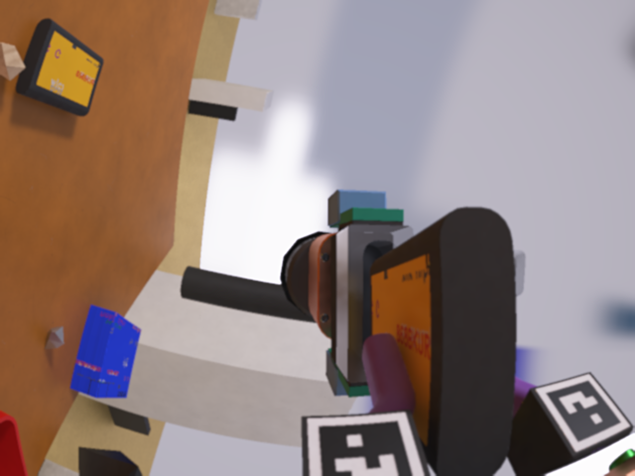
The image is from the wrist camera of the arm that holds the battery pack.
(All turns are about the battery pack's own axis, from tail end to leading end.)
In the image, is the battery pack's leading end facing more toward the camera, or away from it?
away

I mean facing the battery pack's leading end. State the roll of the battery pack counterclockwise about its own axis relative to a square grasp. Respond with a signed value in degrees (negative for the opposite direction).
0
